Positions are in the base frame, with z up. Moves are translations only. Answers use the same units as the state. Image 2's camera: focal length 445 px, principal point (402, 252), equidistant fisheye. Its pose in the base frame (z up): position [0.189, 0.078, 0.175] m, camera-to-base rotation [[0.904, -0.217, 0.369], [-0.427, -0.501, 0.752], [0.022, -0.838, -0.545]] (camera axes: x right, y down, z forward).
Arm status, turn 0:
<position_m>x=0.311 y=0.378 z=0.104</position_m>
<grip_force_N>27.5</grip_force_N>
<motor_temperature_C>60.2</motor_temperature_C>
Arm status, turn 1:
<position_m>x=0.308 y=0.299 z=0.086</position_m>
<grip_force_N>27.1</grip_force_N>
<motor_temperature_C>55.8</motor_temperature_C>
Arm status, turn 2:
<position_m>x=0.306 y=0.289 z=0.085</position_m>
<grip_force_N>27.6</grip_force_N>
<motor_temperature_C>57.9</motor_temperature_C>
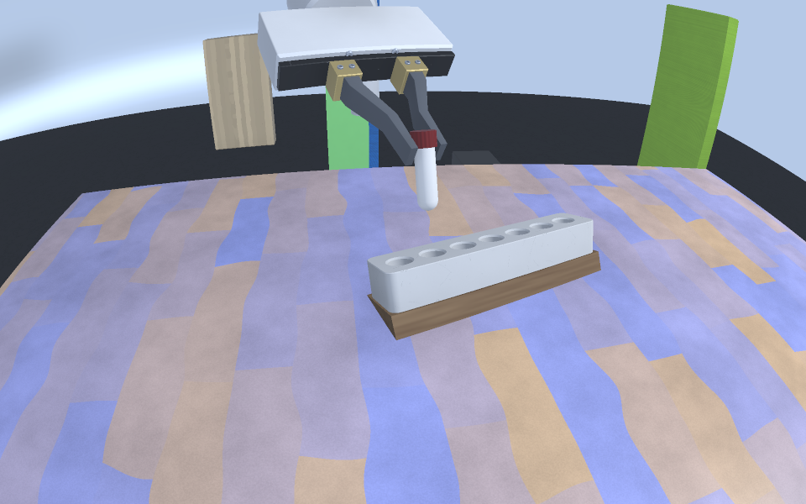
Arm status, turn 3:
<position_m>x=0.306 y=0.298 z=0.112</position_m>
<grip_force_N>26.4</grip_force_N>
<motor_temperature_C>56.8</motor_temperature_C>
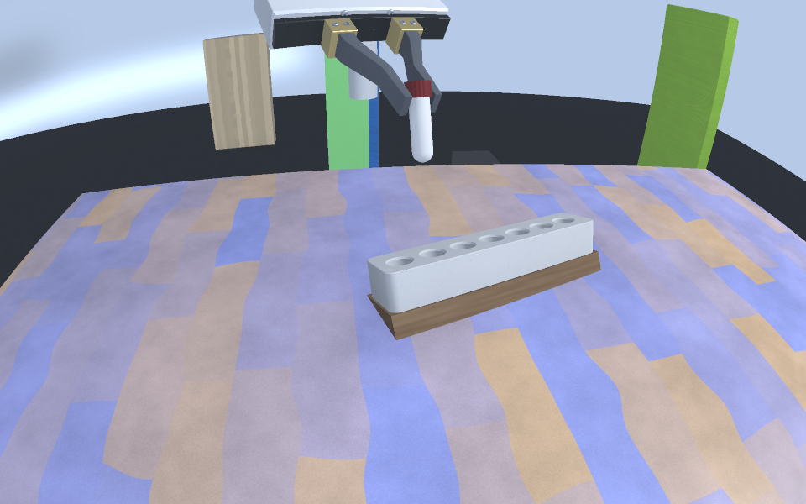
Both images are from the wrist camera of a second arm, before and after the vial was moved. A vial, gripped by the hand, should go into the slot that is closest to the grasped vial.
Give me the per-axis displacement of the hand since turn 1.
x=-0.002 y=-0.001 z=0.026

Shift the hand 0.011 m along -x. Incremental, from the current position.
x=-0.011 y=0.000 z=0.000
